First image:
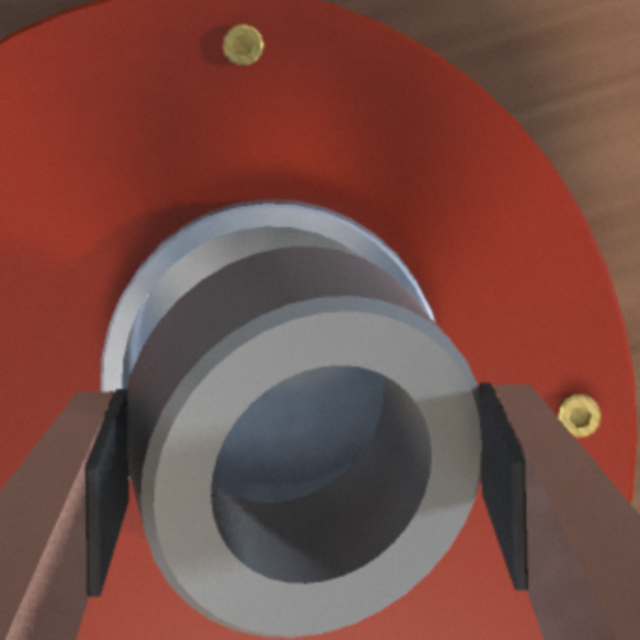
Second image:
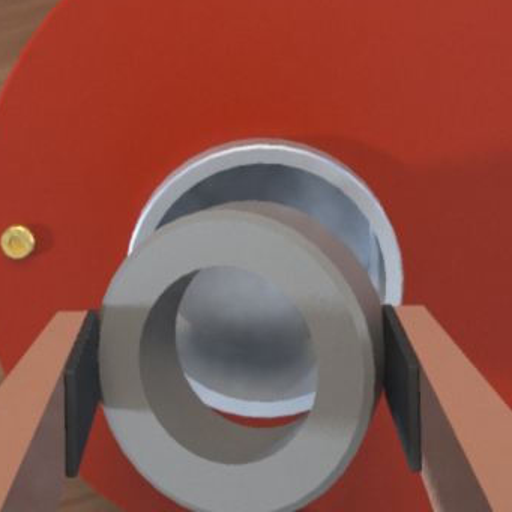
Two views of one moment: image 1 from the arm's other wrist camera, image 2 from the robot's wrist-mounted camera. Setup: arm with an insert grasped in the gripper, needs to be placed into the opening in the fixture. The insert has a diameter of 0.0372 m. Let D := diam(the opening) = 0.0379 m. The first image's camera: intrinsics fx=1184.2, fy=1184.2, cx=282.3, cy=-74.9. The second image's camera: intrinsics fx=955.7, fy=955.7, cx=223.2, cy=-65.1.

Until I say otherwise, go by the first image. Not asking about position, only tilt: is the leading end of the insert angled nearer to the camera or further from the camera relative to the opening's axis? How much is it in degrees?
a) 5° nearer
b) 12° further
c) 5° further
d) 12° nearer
d

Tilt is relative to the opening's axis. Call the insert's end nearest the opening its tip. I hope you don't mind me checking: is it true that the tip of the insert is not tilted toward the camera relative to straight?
No

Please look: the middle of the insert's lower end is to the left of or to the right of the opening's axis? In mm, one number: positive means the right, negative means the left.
+1.7

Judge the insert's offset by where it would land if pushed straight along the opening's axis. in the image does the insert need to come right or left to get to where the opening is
left

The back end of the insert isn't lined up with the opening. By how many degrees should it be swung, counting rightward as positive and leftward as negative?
-17°

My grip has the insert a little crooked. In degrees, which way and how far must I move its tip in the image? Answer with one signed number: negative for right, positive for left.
-17°

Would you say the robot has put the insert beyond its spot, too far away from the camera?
No

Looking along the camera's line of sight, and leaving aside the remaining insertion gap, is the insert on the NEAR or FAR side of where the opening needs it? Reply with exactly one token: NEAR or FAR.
NEAR

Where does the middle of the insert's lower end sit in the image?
(286, 404)

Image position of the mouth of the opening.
(272, 380)

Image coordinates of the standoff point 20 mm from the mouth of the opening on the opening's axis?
(268, 434)

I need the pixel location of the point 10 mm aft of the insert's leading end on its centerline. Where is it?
(312, 453)

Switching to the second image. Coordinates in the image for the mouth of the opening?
(264, 283)

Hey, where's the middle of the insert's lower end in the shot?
(254, 337)

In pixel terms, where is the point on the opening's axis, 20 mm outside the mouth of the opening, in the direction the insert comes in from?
(269, 345)

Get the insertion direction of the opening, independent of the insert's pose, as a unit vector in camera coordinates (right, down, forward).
[0.01, -0.05, 1.00]

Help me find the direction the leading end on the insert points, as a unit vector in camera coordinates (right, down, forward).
[0.29, 0.17, 0.94]

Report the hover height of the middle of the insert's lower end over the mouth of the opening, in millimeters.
14.6 mm

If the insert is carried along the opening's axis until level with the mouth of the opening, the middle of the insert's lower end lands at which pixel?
(252, 293)

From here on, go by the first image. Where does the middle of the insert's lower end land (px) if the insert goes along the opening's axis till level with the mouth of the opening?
(287, 367)

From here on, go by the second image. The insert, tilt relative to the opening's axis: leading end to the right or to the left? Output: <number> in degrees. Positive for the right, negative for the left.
+16
